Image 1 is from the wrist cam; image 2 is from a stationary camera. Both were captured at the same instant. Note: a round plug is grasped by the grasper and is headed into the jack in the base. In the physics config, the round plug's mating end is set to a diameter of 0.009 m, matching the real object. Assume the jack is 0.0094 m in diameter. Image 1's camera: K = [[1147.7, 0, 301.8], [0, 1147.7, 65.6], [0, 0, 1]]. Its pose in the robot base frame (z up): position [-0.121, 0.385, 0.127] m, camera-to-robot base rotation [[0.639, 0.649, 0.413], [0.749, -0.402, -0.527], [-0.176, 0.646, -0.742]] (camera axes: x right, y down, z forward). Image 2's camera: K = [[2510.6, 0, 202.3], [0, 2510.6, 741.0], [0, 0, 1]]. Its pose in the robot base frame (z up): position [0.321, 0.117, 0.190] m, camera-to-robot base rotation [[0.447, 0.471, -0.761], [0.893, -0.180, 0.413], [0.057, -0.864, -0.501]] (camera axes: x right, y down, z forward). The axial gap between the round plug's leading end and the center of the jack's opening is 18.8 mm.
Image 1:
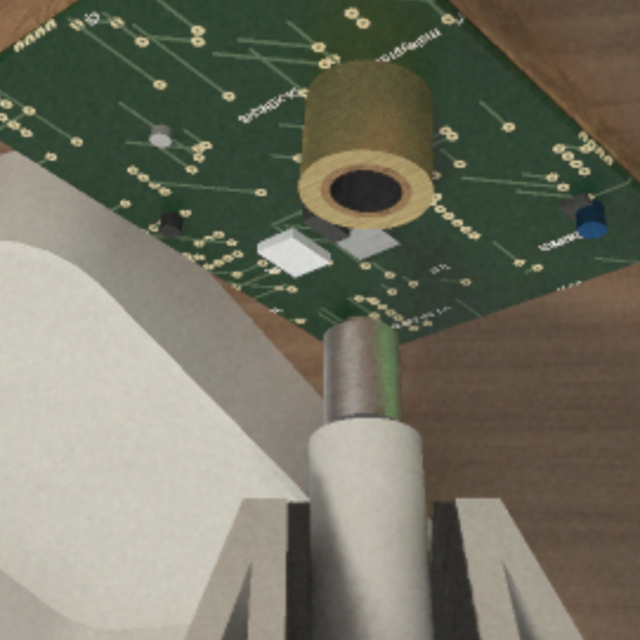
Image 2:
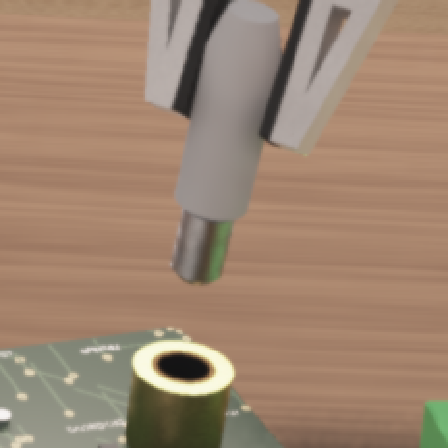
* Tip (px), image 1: (360, 329)
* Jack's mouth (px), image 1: (366, 191)
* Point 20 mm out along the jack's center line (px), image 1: (360, 331)
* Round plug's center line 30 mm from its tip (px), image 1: (370, 594)
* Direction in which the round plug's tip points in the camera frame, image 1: [0.00, -0.74, 0.67]
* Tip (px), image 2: (194, 275)
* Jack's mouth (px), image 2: (183, 367)
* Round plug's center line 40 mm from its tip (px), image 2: (243, 56)
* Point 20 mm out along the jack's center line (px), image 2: (198, 265)
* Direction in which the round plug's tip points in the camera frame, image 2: [-0.20, 0.76, 0.62]
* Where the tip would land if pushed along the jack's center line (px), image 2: (180, 371)
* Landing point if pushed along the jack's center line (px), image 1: (365, 199)

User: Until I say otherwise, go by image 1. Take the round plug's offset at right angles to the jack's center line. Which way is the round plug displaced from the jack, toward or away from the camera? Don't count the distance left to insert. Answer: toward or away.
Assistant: away

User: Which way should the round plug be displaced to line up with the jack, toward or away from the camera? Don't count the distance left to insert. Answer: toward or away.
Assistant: toward

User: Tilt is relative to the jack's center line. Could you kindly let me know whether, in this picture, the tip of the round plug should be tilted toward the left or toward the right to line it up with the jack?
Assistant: The tip should be tilted toward the right.

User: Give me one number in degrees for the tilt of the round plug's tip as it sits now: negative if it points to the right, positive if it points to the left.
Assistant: +4°

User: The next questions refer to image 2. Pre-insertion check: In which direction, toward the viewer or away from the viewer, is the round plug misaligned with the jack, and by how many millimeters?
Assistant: Toward the viewer, 1.7 mm

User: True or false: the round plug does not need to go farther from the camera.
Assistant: False
